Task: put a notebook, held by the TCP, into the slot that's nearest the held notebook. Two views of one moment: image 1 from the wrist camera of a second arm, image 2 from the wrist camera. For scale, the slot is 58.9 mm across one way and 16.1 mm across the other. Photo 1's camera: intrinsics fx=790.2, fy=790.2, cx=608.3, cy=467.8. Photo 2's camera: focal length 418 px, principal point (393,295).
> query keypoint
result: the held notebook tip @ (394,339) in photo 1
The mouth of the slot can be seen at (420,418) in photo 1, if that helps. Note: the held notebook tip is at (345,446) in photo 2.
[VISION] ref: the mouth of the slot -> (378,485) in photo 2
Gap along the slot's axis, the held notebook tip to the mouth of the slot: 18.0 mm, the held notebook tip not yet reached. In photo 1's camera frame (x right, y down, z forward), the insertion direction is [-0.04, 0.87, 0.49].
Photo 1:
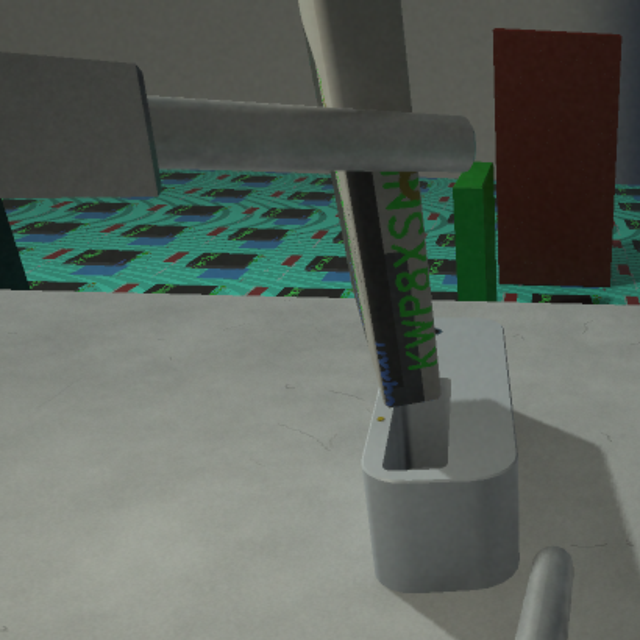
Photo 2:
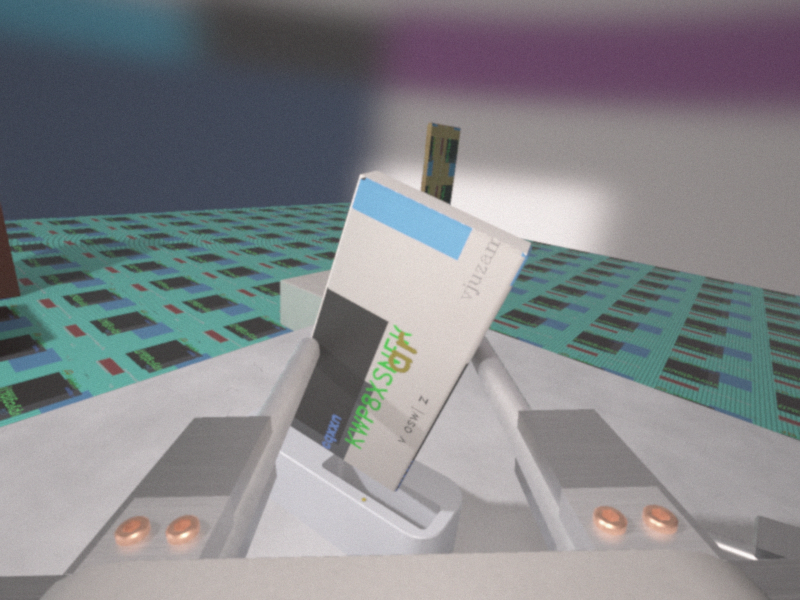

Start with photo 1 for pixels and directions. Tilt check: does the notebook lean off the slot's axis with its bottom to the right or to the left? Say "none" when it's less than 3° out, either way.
none

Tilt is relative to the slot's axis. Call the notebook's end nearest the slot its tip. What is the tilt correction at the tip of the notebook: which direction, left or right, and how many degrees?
Left, 2°

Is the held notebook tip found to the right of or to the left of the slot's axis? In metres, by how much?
0.0054 m left

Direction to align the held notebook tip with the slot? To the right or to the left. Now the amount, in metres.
0.0054 m right

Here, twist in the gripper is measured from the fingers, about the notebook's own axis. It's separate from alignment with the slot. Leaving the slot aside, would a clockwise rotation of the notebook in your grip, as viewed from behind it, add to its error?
Yes

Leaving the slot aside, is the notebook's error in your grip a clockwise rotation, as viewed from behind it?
Yes

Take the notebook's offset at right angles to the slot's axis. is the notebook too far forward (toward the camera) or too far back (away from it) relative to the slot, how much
too far back, 15.5 mm

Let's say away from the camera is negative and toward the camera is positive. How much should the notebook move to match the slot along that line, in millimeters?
+15.5 mm

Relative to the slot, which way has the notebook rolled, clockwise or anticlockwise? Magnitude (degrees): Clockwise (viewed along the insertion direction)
13° anticlockwise

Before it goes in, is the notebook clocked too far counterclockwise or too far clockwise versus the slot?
counterclockwise

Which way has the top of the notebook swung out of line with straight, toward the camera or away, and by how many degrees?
Toward the camera, 18°

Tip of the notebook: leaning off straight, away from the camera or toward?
Away

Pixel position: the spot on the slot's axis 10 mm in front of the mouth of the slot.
(418,385)

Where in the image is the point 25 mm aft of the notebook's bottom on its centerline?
(382,263)

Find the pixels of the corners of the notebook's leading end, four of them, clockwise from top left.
(355,286), (398,280), (439,400), (389,409)

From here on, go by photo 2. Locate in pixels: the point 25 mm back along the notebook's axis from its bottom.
(362,408)

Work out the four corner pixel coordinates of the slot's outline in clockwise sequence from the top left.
(319,465), (341,448), (443,507), (424,532)

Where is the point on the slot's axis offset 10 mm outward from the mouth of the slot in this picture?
(380,468)

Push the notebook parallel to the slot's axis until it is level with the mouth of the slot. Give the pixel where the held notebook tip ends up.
(344,478)

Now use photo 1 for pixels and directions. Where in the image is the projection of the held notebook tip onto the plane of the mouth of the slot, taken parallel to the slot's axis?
(399,397)
